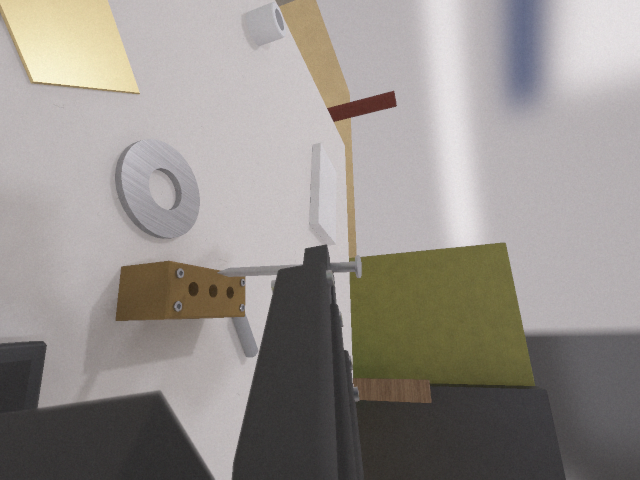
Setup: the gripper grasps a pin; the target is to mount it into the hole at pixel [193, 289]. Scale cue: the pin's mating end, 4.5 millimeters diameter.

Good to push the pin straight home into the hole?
Not yet. Tilt the pin's back end 3 deg up in the image, pivoting on its tip. Shift the pin 7 mm down in the image and 1 mm closer to the camera. Then push it straight in.
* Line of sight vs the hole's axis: 49 deg
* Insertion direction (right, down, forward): [-0.94, 0.12, 0.32]
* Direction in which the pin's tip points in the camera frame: [-0.95, 0.07, 0.31]
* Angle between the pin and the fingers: 76 deg
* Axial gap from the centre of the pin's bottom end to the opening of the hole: 14 mm
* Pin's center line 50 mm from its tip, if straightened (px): (311,263)
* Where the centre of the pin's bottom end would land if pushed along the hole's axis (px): (194,275)
